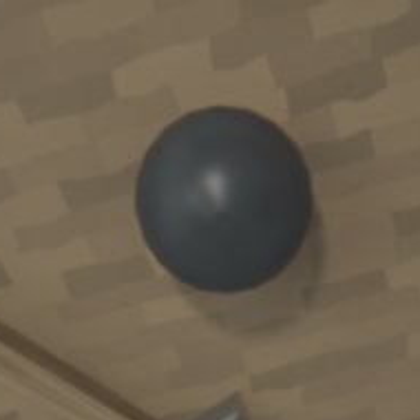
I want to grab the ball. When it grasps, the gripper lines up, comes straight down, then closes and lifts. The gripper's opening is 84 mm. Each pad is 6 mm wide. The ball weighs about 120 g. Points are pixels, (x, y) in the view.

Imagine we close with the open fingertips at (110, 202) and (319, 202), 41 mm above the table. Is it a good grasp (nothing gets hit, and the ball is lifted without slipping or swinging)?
Yes.
